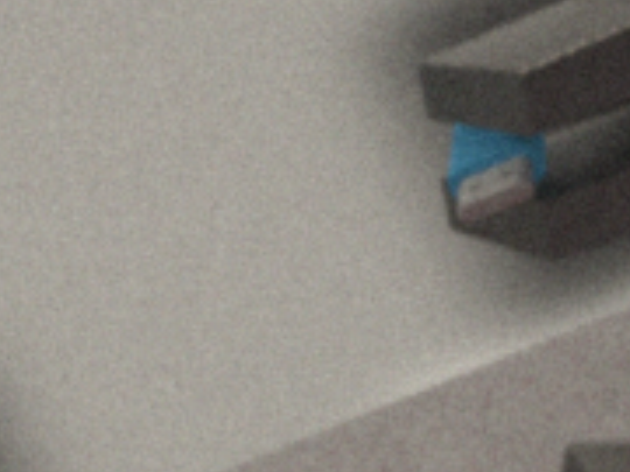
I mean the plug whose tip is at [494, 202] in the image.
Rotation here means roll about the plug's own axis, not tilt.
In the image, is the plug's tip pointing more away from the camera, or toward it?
Toward
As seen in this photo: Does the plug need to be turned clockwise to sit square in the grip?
Yes
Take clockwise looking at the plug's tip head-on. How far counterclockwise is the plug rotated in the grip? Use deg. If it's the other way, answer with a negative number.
17
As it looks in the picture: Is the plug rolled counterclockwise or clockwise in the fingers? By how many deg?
Counterclockwise, 17°
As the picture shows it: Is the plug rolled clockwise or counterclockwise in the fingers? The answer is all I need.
Counterclockwise
